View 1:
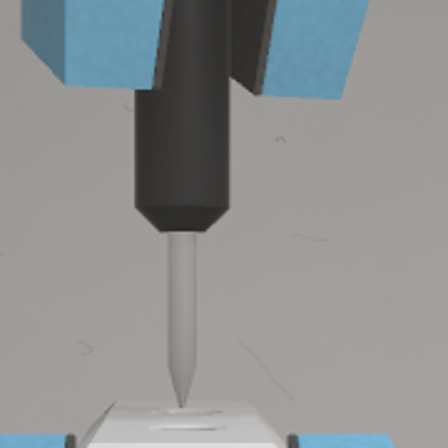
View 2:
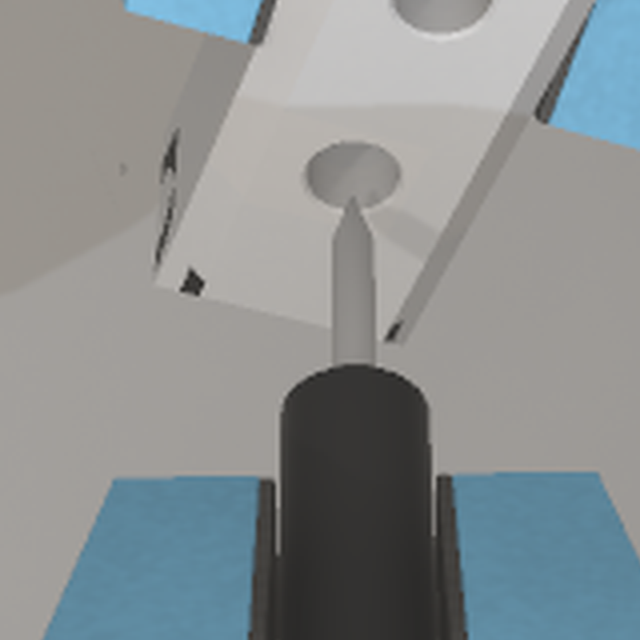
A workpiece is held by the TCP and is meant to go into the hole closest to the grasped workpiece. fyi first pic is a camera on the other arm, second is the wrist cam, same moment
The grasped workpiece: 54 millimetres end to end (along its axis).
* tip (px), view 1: x=182, y=408
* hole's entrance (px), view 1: x=187, y=411
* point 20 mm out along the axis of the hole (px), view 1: x=187, y=167
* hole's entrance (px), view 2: x=353, y=179
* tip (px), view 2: x=352, y=198
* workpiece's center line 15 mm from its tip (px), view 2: x=354, y=393
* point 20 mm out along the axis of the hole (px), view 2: x=356, y=447
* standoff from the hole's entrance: 0 mm
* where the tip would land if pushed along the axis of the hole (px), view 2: x=352, y=197
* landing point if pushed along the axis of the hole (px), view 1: x=182, y=410

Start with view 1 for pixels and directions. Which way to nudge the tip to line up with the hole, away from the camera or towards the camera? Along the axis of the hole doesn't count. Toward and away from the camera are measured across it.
towards

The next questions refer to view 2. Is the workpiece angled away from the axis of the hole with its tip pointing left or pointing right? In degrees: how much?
0 degrees
